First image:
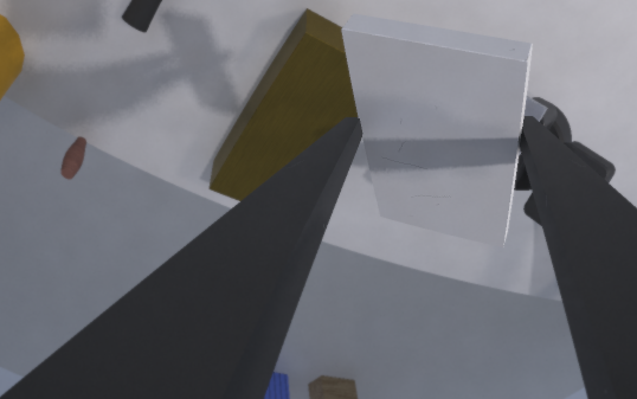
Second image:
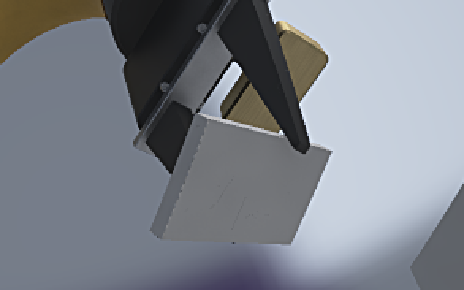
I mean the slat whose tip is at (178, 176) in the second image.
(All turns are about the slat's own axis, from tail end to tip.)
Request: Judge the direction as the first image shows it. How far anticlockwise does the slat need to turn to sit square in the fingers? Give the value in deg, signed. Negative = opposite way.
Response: +17
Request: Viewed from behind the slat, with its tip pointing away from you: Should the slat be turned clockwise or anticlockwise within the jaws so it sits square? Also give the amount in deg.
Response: 17° anticlockwise
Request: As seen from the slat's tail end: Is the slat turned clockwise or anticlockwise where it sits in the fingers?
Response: clockwise
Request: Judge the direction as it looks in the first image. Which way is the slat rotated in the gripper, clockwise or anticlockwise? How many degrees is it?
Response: 17° clockwise
